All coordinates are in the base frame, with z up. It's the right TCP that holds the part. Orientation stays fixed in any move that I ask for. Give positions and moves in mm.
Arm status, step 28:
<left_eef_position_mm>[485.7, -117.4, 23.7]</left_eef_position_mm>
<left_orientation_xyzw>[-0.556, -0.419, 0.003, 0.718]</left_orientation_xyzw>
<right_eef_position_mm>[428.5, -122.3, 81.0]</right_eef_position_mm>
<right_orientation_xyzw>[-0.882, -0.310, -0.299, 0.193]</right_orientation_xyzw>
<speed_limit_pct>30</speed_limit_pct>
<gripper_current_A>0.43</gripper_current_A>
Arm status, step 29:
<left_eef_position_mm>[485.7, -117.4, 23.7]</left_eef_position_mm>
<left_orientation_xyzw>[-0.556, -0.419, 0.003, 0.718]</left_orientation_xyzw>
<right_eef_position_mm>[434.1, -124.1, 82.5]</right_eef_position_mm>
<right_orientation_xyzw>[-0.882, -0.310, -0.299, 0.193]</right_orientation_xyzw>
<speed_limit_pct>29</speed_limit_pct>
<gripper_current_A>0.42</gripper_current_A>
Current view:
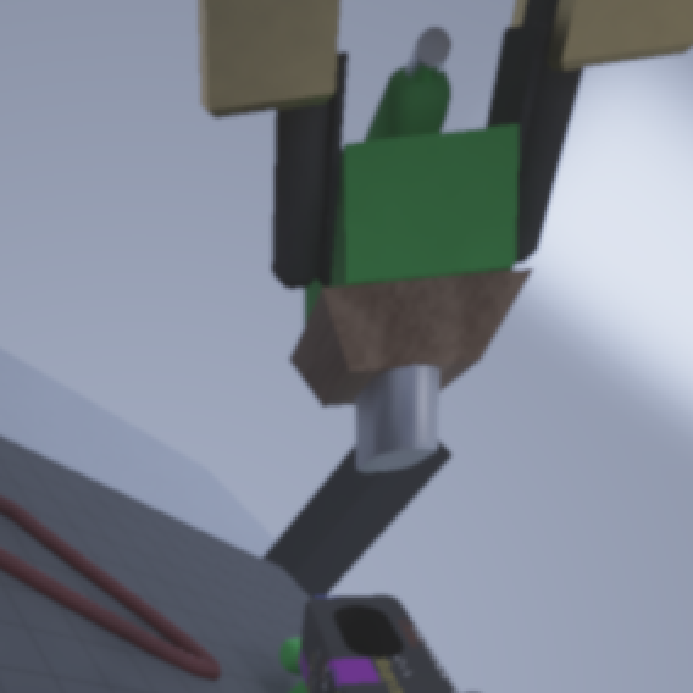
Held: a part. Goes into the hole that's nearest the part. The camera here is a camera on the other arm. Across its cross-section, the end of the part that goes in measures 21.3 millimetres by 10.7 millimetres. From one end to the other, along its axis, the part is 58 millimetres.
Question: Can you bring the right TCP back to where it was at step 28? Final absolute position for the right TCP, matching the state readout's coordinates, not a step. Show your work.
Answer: Now at [434.1, -124.1, 82.5]
Move by [-5.6, 1.8, -1.5]
x: 434.1 - 5.6 = 428.5
y: -124.1 + 1.8 = -122.3
z: 82.5 - 1.5 = 81.0
So: [428.5, -122.3, 81.0]
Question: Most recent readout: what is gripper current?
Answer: 0.42 A
